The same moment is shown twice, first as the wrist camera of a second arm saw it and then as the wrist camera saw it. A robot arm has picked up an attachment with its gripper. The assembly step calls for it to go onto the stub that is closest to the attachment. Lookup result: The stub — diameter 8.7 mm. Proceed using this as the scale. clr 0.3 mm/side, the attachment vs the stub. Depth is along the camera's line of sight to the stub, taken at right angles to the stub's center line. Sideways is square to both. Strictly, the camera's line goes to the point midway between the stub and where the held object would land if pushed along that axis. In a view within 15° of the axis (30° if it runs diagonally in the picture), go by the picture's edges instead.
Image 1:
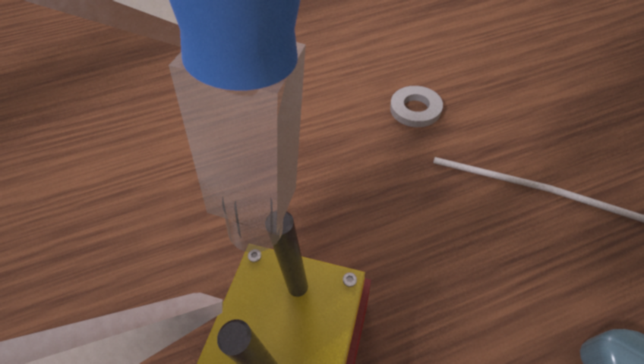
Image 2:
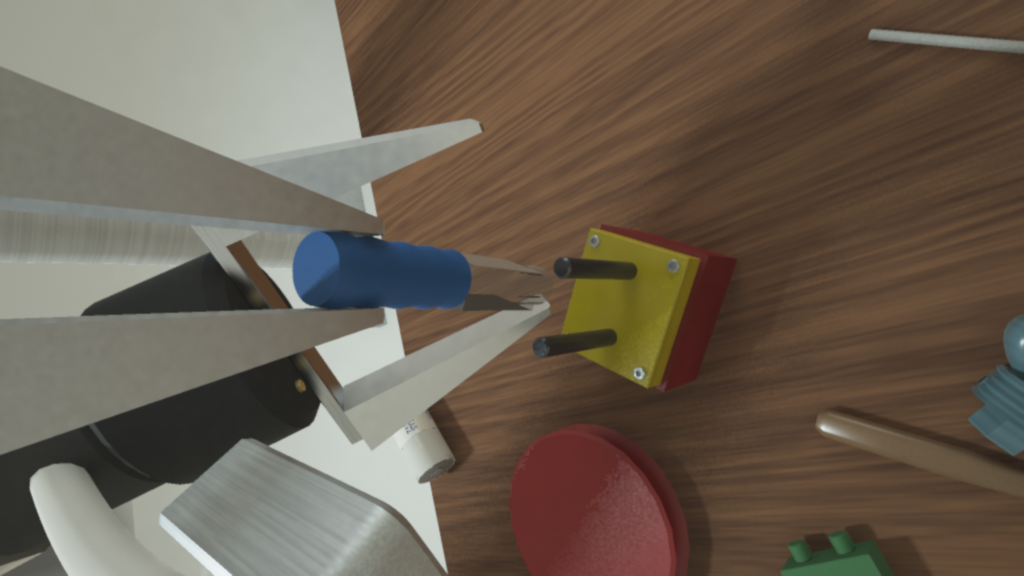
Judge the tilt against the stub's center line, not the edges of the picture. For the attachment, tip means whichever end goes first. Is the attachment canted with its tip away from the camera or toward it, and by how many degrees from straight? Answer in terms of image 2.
Tip away from the camera, 8°

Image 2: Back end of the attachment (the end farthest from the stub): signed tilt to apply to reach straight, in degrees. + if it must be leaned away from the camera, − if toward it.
8°

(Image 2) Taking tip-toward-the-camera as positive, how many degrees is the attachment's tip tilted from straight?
-8 degrees

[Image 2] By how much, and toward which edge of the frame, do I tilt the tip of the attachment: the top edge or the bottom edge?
2° toward the top edge

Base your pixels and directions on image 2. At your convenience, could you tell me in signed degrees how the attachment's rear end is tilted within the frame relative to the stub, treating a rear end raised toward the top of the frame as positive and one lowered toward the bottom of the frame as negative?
+2°

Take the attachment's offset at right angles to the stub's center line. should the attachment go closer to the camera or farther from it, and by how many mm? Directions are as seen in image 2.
closer to the camera, 4.7 mm

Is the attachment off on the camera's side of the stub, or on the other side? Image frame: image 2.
the other side

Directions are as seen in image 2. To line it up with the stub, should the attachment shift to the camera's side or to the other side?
the camera's side

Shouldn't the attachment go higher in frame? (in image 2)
Yes

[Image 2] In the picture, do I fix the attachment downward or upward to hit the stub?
Fix it upward in the picture.
